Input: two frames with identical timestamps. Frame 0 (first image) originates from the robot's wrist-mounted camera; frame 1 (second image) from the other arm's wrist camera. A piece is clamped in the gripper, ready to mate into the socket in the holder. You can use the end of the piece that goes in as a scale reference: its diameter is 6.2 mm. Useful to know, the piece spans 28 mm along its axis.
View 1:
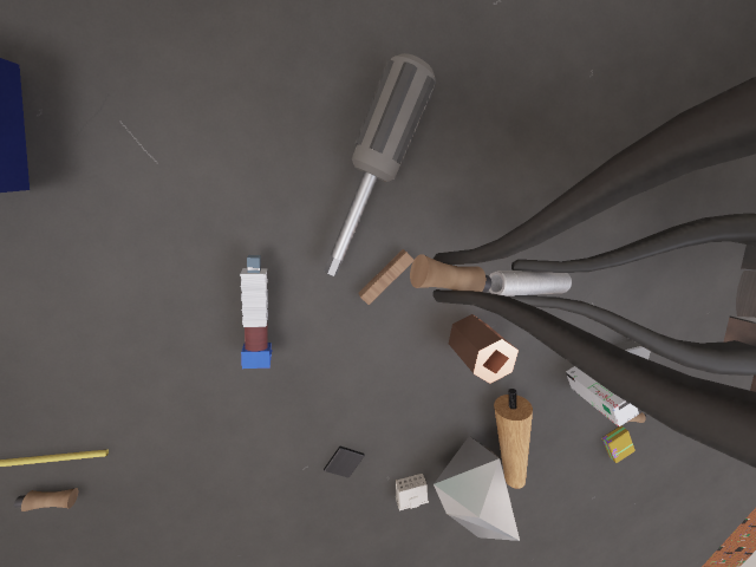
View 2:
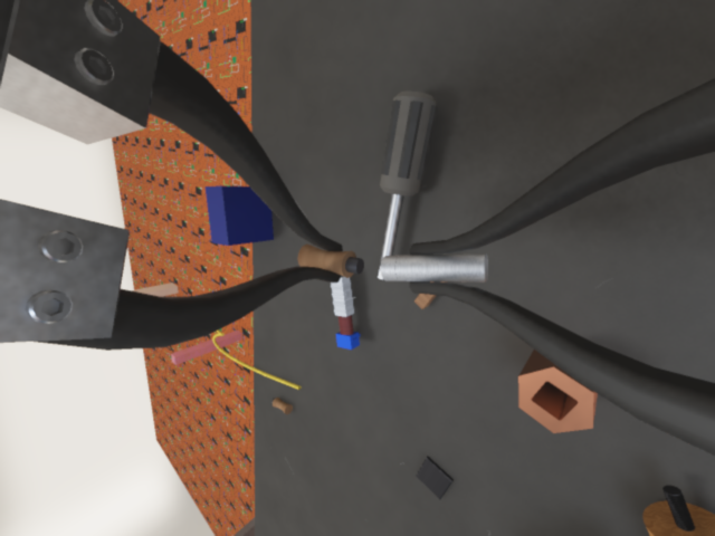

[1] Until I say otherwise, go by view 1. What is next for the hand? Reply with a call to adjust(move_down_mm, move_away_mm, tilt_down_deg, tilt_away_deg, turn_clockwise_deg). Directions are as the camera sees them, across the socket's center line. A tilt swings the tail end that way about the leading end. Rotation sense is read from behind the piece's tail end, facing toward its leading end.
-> adjust(0.0, 3.9, 9, 0, 0)
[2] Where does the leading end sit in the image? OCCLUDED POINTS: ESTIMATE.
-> (485, 283)
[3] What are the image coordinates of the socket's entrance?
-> (496, 283)
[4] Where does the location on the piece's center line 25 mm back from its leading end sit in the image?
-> (425, 272)
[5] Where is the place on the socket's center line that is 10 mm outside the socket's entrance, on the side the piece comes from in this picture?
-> (475, 284)
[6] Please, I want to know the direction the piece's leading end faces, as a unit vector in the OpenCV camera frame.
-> [0.91, 0.14, 0.40]
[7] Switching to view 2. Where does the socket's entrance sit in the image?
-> (385, 268)
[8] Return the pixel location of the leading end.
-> (360, 266)
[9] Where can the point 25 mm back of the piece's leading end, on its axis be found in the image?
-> (311, 257)
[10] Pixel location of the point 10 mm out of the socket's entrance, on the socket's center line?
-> (362, 268)
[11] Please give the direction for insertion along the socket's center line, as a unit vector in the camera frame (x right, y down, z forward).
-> [0.86, 0.00, -0.50]
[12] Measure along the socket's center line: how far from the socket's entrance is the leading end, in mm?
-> 8.8 mm
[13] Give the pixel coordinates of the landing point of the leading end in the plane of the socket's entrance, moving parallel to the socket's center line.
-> (381, 266)
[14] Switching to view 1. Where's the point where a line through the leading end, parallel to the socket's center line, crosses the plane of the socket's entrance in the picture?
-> (504, 283)
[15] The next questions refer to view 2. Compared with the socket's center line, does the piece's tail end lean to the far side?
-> yes
